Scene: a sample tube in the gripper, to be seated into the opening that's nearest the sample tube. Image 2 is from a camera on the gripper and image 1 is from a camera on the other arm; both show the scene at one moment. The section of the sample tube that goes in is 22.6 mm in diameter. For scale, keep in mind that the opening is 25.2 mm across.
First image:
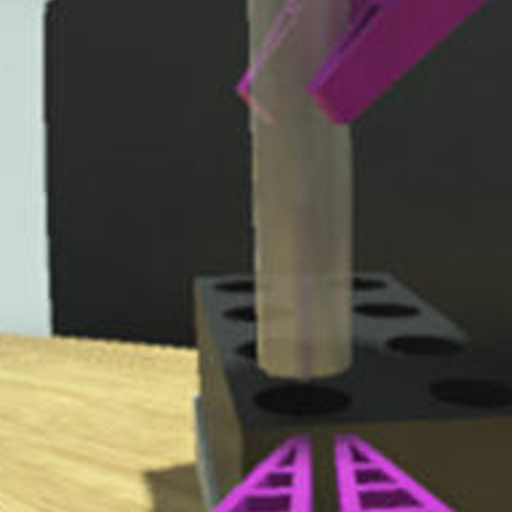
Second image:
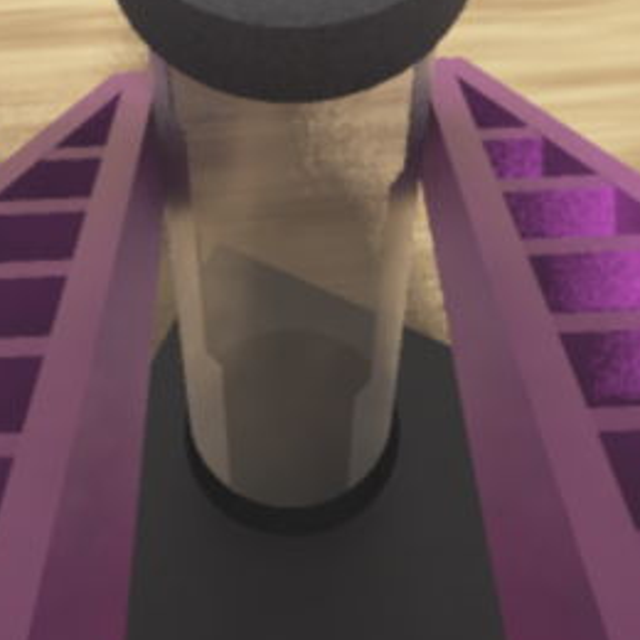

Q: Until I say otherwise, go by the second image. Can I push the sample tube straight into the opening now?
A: Yes. It's lined up and straight, so push it straight in.

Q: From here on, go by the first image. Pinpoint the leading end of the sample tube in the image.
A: (305, 367)

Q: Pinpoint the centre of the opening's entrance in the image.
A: (302, 399)

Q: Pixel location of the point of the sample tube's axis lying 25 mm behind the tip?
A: (303, 267)

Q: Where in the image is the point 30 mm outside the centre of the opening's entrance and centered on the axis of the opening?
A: (304, 281)

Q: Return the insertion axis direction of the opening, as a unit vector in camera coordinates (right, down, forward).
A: [-0.01, 0.92, 0.39]

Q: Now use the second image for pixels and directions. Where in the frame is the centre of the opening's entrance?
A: (291, 430)

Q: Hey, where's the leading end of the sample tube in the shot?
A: (290, 413)

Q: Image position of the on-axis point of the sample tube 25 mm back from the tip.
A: (290, 330)

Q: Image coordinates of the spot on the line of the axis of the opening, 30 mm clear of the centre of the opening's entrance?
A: (286, 339)

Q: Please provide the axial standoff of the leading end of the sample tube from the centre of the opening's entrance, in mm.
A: 8

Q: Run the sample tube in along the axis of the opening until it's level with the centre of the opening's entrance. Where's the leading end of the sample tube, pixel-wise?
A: (291, 436)

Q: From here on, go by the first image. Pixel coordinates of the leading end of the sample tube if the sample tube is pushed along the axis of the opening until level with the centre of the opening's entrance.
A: (305, 399)

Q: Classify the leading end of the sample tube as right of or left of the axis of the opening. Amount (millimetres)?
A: 1 mm right
